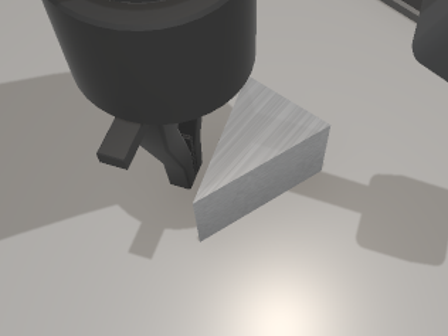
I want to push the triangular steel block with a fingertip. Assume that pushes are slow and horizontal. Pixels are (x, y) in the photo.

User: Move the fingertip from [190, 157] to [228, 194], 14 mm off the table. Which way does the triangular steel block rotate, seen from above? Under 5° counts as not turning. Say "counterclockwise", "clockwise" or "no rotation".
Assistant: counterclockwise
